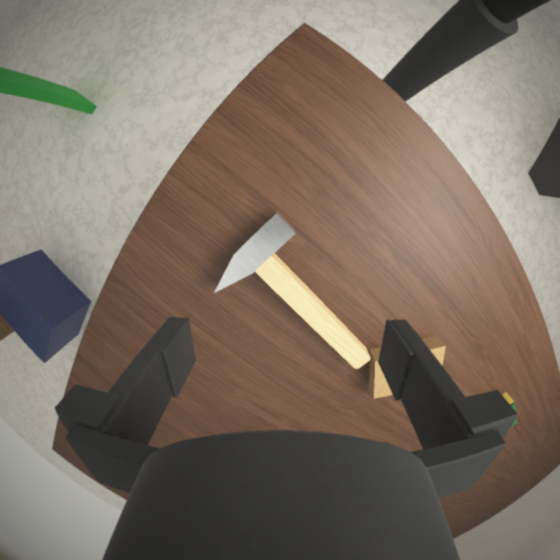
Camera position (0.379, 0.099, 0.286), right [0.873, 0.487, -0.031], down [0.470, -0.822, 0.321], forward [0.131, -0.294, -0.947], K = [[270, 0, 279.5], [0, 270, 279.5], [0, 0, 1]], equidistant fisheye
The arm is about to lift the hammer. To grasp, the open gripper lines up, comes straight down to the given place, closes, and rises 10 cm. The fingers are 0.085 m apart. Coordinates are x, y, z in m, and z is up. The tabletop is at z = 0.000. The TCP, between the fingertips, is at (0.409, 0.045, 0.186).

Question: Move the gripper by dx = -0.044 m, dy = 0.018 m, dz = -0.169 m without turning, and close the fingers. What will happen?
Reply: It slips out as the fingers close.

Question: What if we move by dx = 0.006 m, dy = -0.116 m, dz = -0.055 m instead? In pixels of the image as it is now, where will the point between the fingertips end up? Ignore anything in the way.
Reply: (223, 411)

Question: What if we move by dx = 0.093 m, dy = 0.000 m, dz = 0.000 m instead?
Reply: (428, 404)
